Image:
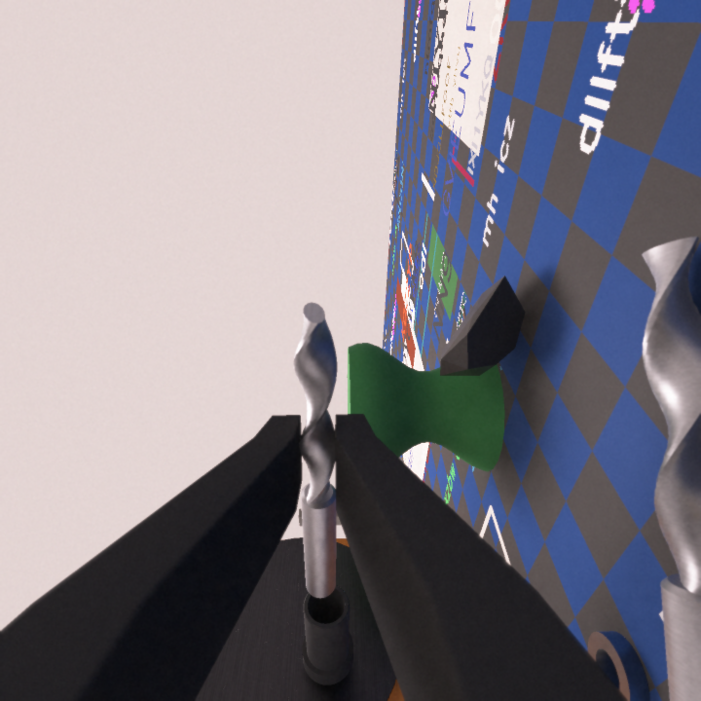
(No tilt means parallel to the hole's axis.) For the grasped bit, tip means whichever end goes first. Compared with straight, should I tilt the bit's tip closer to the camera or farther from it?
Closer to the camera.

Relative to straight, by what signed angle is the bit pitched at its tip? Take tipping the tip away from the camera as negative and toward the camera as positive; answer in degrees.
-3°

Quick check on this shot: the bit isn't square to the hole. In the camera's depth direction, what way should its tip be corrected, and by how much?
Toward the camera, 3°

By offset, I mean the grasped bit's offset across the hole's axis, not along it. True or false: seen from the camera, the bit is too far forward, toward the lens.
False

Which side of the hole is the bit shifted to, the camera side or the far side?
The far side, 3 mm.

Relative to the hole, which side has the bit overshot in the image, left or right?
Left

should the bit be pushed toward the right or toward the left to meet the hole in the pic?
toward the right

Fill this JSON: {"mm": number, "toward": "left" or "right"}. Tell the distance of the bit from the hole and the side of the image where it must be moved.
{"mm": 2, "toward": "right"}
